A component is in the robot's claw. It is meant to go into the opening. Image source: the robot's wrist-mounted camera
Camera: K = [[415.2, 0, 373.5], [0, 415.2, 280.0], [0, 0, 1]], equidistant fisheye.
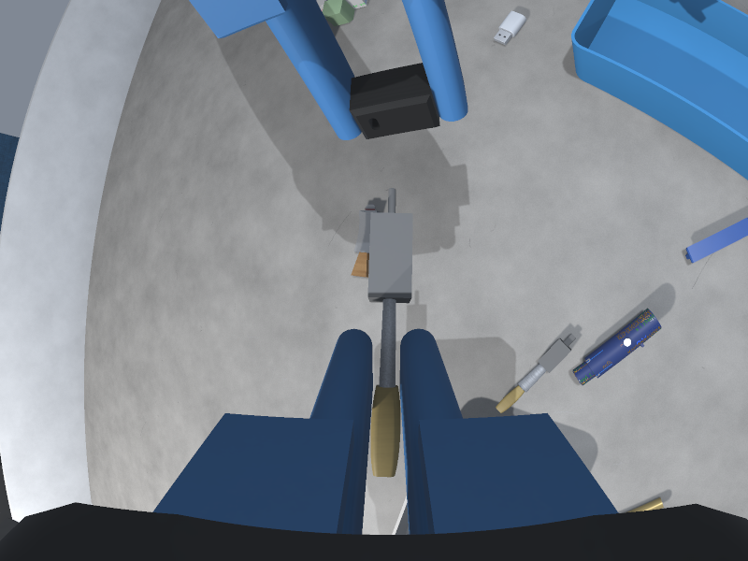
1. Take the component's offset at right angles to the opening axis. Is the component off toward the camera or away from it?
away

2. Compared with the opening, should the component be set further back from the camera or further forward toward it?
Further forward

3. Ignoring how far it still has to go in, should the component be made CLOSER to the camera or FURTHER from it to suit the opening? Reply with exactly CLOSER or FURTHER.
CLOSER

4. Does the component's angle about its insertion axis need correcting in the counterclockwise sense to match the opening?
Yes.

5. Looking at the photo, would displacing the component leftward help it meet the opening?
Yes

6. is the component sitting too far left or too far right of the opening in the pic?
too far right

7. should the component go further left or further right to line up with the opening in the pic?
further left

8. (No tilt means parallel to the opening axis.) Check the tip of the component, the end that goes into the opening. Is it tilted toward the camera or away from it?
Toward the camera

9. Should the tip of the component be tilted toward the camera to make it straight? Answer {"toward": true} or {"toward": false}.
{"toward": false}
